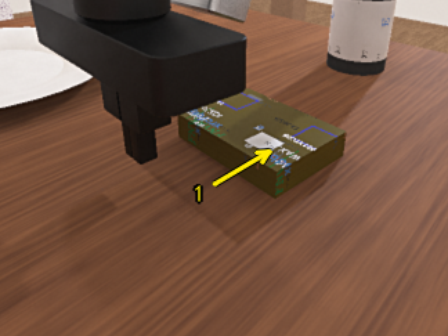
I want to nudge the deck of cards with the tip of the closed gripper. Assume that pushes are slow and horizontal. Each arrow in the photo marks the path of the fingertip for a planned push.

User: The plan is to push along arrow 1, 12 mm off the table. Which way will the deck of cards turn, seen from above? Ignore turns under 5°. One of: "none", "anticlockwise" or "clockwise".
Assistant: anticlockwise
